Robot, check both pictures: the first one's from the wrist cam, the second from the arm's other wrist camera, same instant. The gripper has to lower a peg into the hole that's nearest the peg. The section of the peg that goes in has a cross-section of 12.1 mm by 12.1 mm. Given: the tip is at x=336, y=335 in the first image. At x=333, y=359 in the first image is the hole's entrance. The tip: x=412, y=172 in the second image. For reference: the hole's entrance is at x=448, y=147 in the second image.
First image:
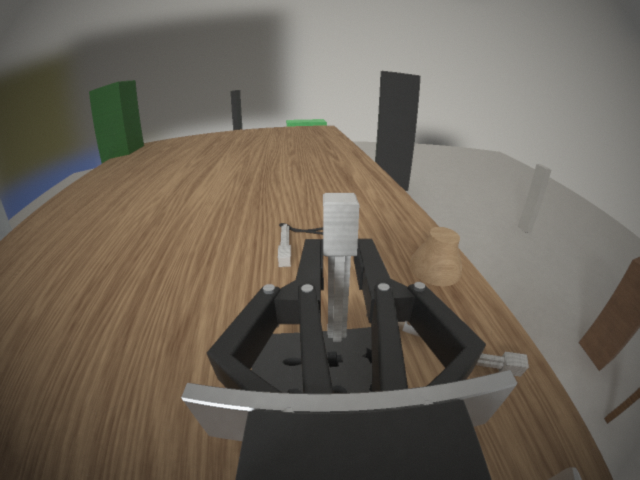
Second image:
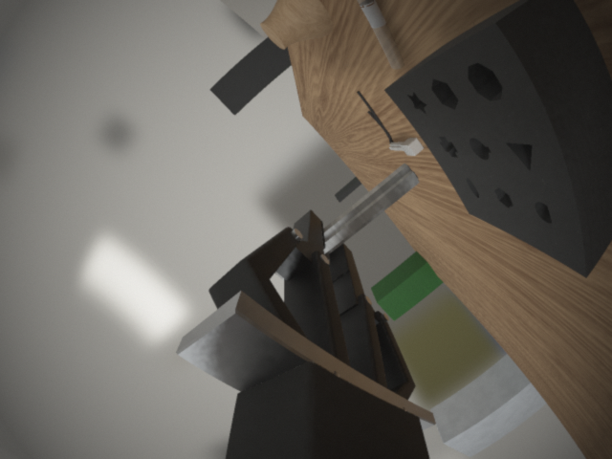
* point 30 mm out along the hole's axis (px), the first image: x=334, y=334
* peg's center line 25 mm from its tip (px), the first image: x=337, y=307
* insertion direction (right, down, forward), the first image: [-0.01, 0.85, 0.53]
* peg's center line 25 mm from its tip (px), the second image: x=377, y=201
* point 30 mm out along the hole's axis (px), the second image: x=410, y=181
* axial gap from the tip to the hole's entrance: 25.3 mm
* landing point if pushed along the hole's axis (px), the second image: x=444, y=144
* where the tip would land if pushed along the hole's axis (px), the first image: x=335, y=356
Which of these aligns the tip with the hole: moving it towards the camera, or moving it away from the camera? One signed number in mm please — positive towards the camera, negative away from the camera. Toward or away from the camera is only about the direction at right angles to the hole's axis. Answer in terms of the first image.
3.0
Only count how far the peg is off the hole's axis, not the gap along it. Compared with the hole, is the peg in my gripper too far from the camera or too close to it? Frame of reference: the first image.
It's too far from the camera.
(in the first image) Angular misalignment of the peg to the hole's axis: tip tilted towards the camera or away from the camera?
towards
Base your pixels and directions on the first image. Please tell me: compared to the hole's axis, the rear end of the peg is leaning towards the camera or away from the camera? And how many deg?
6 deg away
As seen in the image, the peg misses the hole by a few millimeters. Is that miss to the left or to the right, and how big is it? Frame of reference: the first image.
To the right, 1.4 mm
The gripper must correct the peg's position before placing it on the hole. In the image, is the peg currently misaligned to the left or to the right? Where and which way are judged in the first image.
To the right
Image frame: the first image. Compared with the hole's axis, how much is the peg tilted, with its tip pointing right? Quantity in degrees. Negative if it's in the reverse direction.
2
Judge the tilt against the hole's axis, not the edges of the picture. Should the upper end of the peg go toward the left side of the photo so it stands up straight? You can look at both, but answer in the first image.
No
